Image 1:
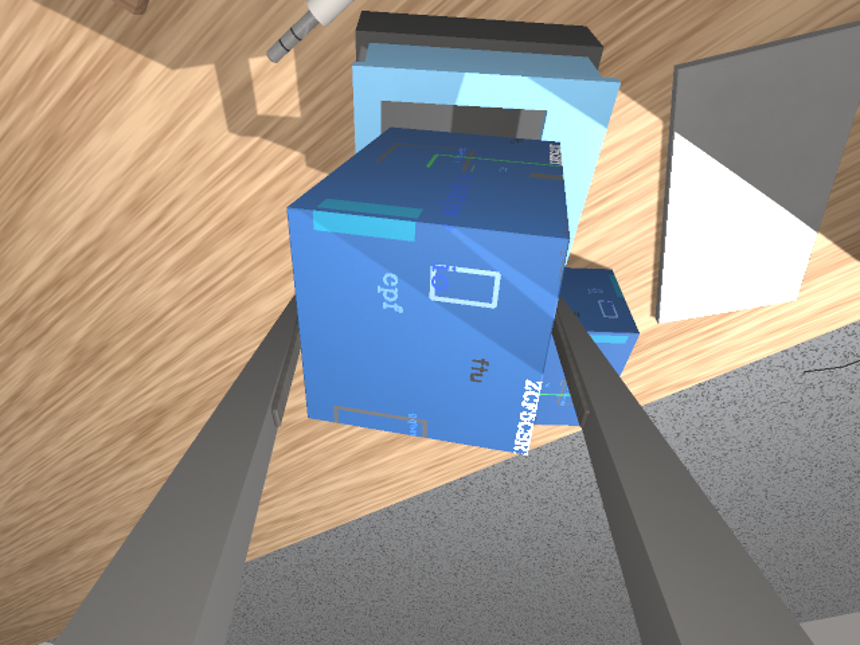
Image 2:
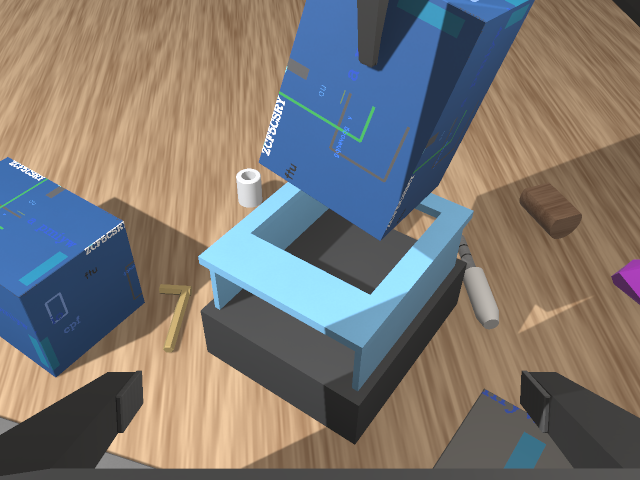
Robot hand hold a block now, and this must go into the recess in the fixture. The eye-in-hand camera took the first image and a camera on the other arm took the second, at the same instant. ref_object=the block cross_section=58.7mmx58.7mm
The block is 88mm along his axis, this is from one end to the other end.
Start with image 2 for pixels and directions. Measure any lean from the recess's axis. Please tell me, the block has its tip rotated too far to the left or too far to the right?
Too far to the left.
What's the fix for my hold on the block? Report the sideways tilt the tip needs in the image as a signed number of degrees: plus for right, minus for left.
16°
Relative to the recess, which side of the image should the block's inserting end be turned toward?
Right
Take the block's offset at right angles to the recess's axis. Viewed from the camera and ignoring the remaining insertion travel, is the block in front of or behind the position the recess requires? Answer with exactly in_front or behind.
in_front
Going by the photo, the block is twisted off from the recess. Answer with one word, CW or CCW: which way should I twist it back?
CW
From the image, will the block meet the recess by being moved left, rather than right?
Yes
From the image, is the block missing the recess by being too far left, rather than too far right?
No
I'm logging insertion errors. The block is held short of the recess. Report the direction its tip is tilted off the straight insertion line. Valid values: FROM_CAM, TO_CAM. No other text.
TO_CAM
